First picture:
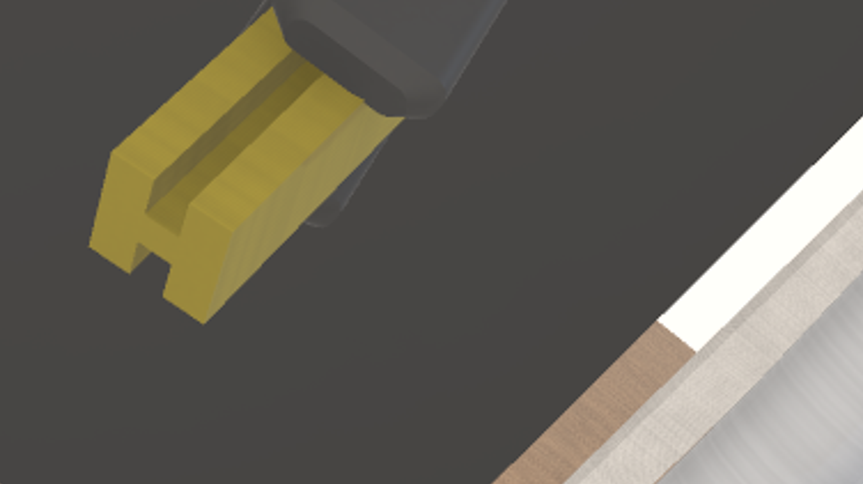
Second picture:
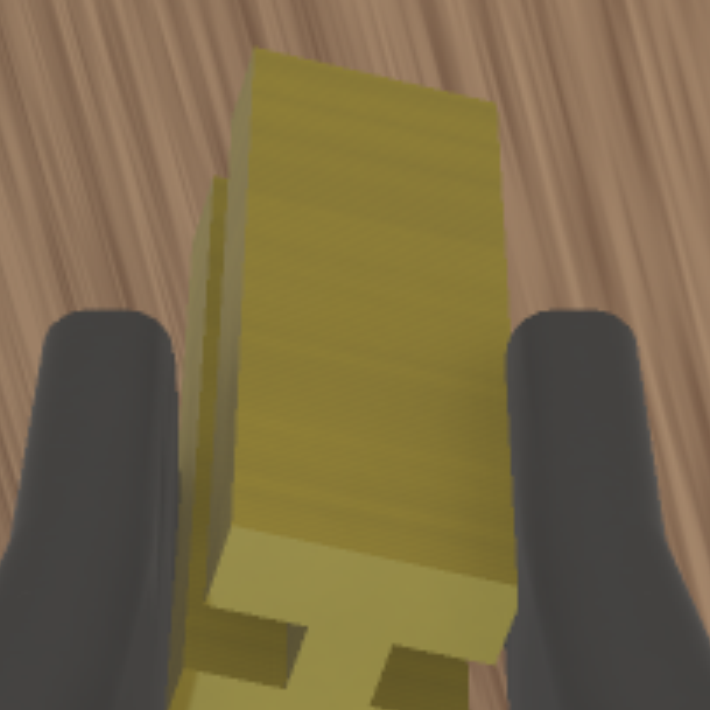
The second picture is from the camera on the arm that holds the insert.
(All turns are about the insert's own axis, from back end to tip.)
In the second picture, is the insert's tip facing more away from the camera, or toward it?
away
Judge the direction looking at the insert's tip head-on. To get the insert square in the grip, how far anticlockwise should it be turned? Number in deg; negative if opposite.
-16
